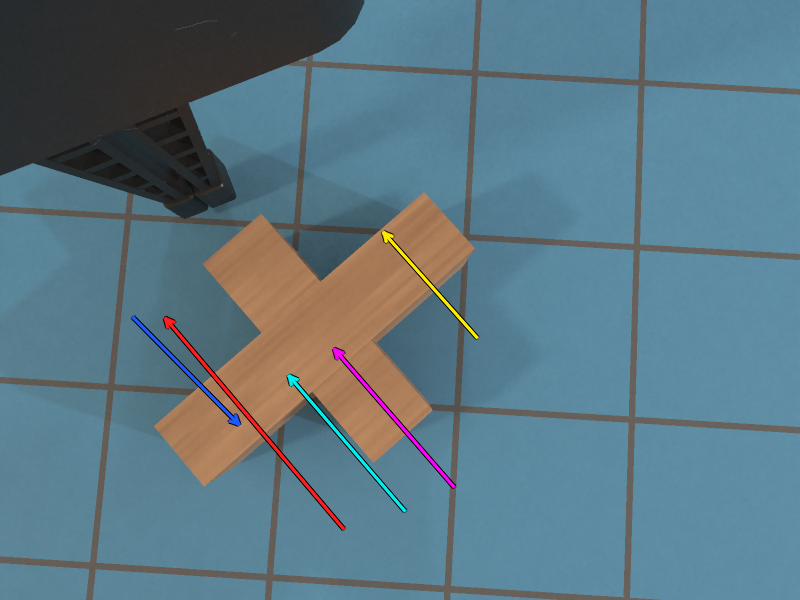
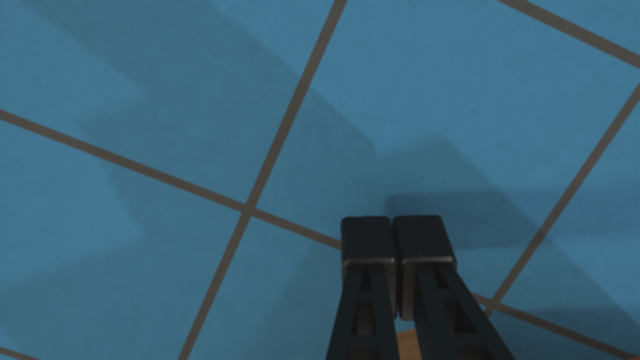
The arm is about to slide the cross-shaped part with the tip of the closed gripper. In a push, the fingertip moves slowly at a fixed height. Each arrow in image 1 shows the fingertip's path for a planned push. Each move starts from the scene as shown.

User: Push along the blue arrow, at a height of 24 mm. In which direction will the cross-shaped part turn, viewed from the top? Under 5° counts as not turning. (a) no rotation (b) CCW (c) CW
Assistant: b

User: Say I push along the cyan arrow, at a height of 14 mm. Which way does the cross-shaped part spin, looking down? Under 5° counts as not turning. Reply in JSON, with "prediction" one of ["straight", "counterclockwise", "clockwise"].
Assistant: {"prediction": "clockwise"}

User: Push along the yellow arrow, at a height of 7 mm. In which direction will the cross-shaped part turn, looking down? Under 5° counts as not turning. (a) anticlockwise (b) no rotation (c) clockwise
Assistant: a
